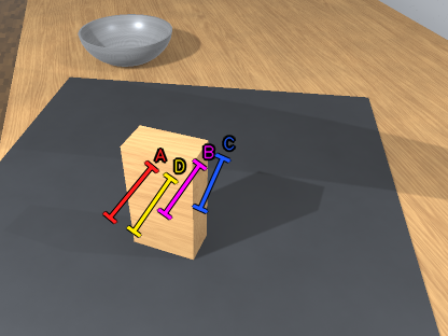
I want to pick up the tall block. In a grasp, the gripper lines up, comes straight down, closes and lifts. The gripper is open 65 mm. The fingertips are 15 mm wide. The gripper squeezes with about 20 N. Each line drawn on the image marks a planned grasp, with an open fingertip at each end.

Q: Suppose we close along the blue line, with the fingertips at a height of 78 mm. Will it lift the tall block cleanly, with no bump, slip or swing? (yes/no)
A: yes
